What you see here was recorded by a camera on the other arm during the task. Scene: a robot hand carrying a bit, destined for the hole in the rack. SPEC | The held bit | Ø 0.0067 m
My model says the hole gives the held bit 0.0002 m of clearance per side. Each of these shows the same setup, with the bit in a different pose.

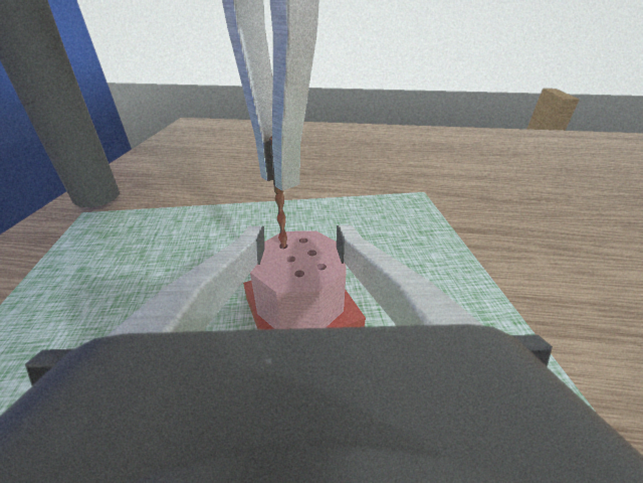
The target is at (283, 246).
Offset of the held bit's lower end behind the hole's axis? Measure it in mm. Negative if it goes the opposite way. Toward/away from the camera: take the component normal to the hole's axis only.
0.0
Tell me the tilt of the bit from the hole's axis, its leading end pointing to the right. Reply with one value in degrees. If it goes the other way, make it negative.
-0.4
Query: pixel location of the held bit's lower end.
(283, 245)
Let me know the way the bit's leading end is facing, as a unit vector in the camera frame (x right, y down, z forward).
[-0.01, 0.80, 0.60]

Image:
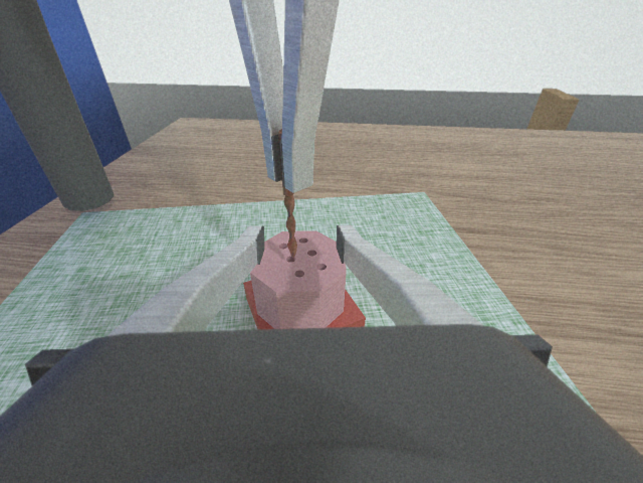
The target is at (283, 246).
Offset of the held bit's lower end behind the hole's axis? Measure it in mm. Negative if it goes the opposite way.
-26.5
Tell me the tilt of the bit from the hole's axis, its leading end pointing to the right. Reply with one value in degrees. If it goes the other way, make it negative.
0.0
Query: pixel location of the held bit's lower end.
(292, 254)
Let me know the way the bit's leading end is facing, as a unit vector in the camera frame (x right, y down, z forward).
[0.00, 0.80, 0.60]

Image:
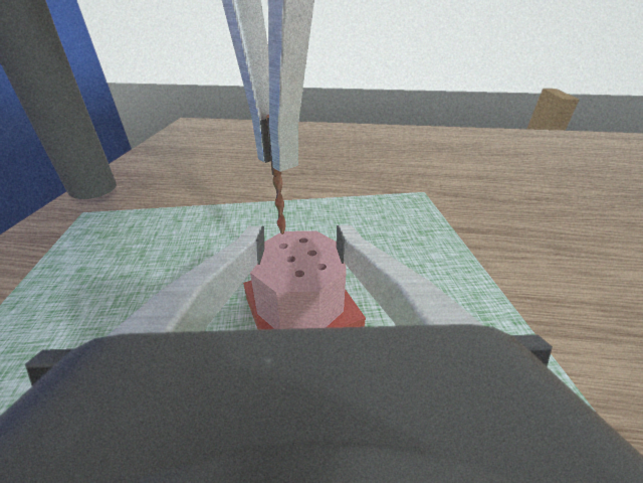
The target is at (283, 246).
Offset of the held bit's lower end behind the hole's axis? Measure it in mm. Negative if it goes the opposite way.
0.0
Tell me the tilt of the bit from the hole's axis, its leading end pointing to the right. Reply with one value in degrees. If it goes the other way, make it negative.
0.0
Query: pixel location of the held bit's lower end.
(282, 231)
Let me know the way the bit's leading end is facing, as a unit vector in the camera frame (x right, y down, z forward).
[0.00, 0.80, 0.60]

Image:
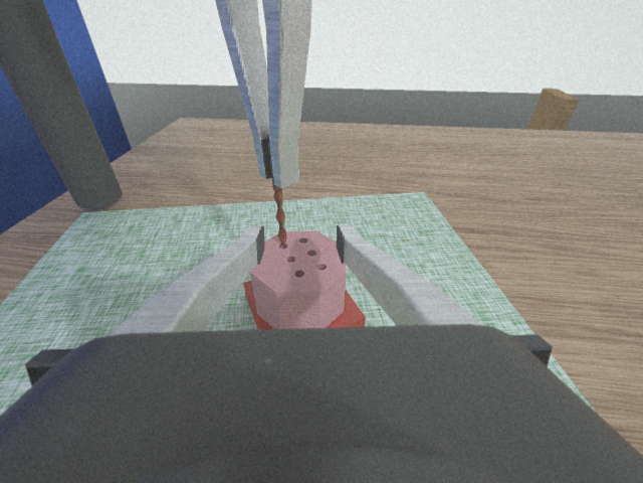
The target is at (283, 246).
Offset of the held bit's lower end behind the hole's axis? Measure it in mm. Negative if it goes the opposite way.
0.0
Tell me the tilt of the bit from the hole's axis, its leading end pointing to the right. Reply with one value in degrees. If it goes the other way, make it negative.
0.1
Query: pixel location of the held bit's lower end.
(282, 243)
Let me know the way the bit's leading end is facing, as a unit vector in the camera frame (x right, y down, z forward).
[0.00, 0.80, 0.60]

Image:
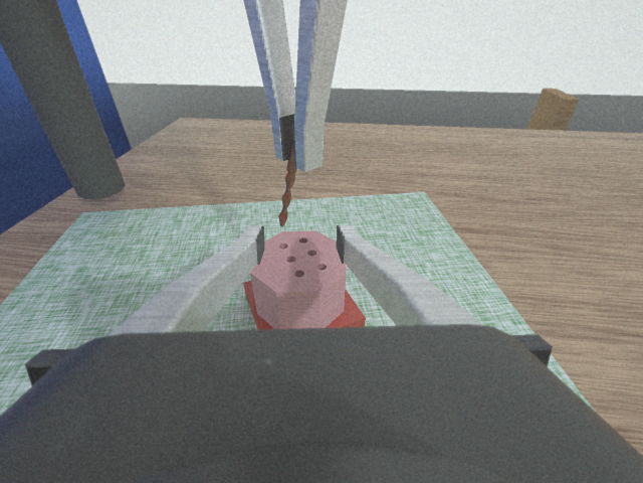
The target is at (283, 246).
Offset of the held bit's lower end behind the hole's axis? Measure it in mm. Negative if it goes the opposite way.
3.8
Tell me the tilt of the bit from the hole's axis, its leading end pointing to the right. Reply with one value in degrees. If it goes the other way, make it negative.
-11.5
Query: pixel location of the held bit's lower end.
(281, 223)
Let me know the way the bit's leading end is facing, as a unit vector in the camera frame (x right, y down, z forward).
[-0.22, 0.71, 0.67]

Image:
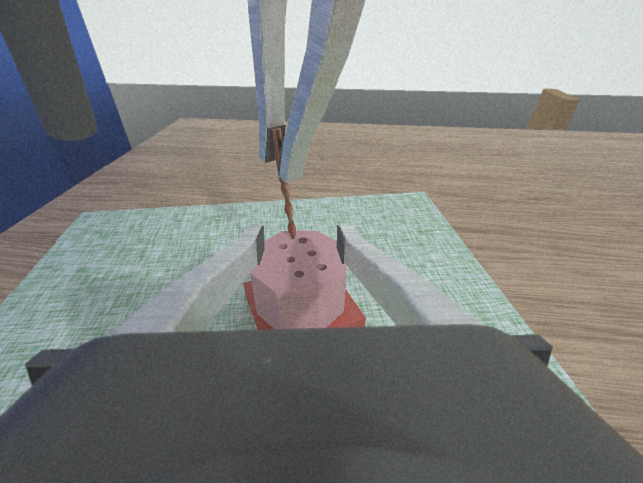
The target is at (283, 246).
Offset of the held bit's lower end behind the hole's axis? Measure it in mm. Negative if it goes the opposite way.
7.9
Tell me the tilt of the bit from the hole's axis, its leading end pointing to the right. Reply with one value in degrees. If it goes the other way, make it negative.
4.6
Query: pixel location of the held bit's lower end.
(293, 237)
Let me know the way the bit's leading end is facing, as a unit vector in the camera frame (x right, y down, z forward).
[0.09, 0.85, 0.51]

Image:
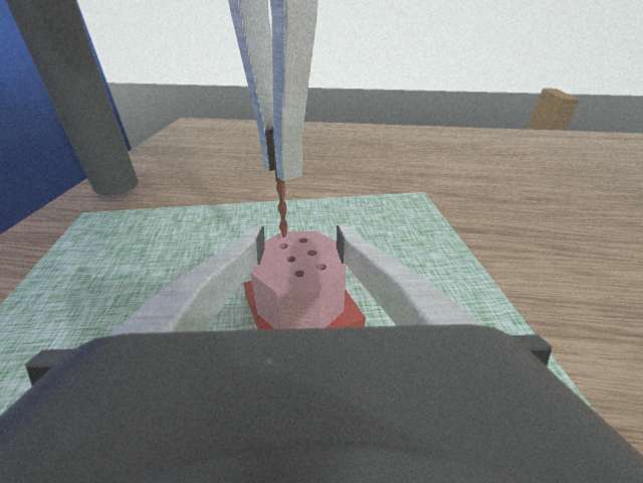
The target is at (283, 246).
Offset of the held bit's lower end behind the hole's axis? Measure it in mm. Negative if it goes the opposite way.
5.0
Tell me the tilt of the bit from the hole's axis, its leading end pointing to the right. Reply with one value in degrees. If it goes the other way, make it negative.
-1.0
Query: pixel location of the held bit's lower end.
(283, 235)
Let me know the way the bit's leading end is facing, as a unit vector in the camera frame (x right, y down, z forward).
[-0.02, 0.77, 0.64]

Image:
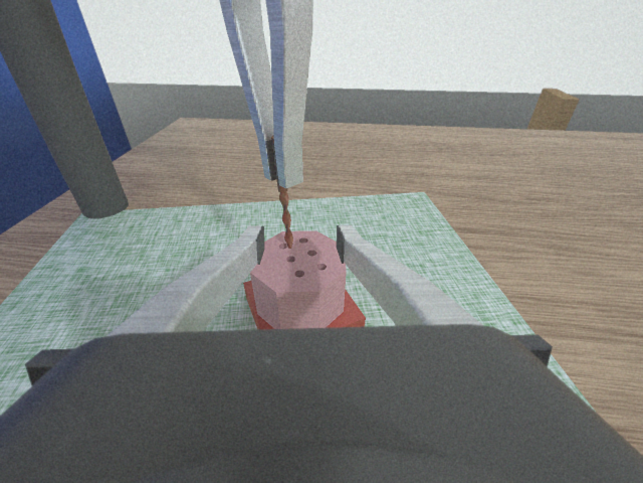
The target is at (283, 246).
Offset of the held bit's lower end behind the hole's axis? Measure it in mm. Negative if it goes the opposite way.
-1.4
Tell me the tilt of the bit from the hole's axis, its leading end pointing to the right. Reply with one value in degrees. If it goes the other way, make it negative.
2.1
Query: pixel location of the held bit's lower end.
(289, 246)
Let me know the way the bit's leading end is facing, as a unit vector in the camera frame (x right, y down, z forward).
[0.04, 0.83, 0.56]
